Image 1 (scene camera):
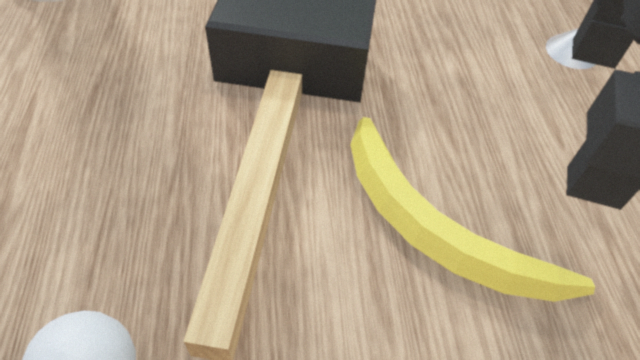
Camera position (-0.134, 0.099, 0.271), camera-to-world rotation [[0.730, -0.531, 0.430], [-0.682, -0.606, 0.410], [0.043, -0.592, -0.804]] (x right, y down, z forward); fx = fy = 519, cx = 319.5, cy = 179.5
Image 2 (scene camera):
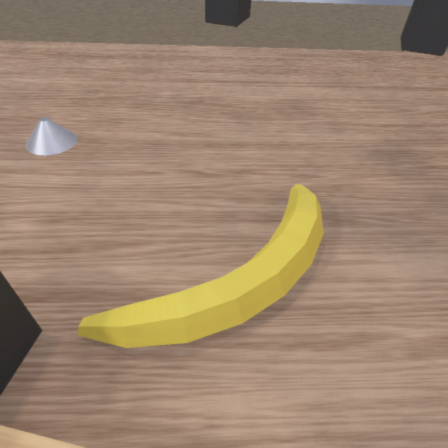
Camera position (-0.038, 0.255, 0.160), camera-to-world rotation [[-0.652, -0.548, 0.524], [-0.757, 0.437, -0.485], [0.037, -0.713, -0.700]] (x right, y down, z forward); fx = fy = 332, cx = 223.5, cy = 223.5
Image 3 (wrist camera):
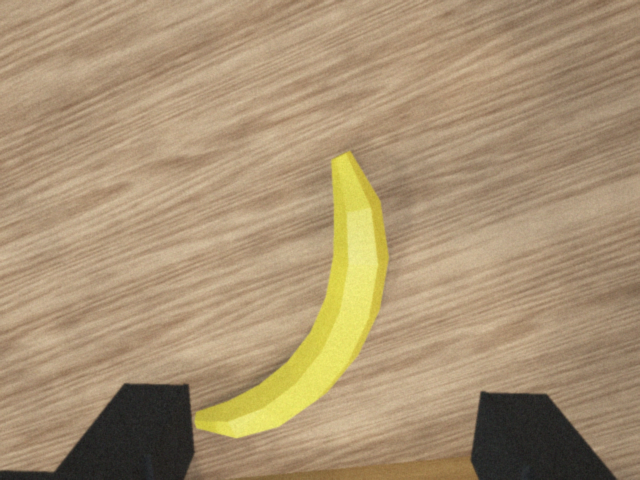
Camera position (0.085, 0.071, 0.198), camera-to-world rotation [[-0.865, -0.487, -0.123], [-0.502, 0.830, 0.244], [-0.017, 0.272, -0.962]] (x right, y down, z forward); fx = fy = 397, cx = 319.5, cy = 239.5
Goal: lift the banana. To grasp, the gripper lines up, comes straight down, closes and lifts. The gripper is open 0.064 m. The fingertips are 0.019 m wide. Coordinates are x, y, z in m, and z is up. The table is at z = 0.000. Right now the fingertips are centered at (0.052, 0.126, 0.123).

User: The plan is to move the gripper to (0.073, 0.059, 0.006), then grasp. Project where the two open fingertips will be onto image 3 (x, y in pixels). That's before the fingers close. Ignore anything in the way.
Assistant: (293, 117) and (432, 120)

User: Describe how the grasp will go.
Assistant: The fingers miss it, and close on air.
